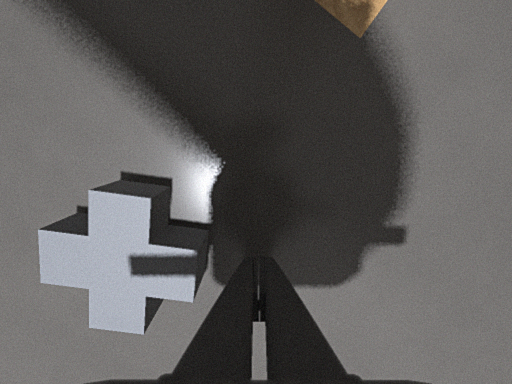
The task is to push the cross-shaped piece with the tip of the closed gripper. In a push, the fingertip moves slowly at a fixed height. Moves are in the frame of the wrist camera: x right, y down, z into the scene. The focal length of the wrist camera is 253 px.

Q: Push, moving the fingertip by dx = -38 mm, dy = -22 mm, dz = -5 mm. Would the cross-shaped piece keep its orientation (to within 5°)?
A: No.

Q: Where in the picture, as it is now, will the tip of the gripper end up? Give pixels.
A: [183, 227]

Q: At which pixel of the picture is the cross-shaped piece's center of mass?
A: [131, 254]

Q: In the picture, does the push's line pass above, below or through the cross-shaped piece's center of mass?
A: Above it
